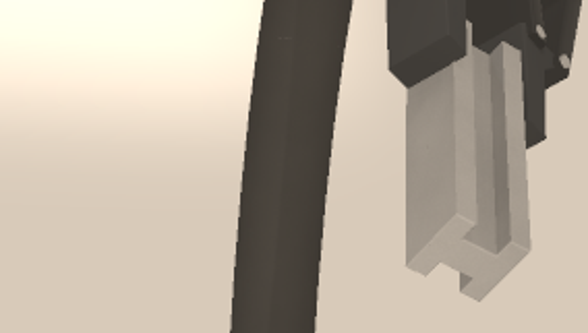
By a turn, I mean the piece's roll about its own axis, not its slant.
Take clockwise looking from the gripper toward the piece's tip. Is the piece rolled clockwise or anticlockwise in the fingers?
clockwise
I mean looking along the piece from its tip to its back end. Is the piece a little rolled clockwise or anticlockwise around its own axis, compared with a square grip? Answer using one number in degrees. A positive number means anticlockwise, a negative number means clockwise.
19
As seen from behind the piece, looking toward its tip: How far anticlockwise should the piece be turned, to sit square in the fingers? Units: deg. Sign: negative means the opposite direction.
19
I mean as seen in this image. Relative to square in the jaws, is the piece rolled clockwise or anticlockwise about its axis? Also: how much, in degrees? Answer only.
anticlockwise, 19°
